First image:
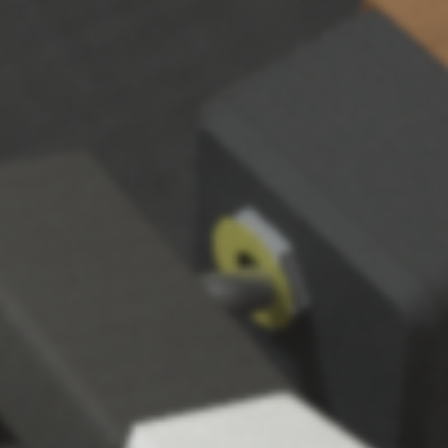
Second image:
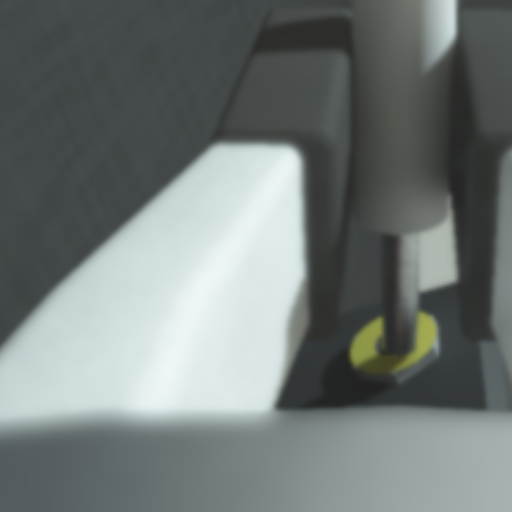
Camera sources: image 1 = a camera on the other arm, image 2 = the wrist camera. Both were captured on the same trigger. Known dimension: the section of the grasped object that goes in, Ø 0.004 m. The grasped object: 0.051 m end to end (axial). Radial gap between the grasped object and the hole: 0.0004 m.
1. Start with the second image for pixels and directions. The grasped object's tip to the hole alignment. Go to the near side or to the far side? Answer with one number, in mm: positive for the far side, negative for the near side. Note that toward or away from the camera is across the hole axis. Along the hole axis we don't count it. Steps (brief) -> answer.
The second image: leading end at [399, 350], hole at [393, 341]
The first image: leading end at [266, 288], hole at [252, 274]
Let g be the gap along the axis, d the offset away from the second image's camera, and s the offset to the right in the second image
s ≈ 0.2 mm
In the second image it looks -1.2 mm out along the axis: 0.78 g + 0.62 d = -1.2
In the first image it looks 1.6 mm across the axis (down is positive): -0.65 d - 0.76 s = 1.6
Solving: g = 0.6 mm, d = -2.7 mm
Answer: 2.7
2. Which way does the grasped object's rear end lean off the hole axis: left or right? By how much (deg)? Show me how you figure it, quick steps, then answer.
Leading end at [399, 350]
30 mm back along its center line: [402, 104]
If it were straight, that would be at [296, 132]
The difference has a component of 108.7 px right
At about 10.13 px/mm, that's 108.7 / 10.13 = 10.7 mm
Its rear end leans asin(10.7 / 30) = 21° that way, so its leading end points left
Answer: right, 21°
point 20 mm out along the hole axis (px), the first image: [67, 384]
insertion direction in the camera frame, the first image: [0.79, -0.44, 0.43]
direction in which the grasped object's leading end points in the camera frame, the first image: [0.79, -0.12, 0.60]
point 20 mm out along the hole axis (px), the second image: [328, 206]
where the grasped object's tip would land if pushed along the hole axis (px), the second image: [401, 354]
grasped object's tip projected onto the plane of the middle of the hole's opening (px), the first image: [272, 284]
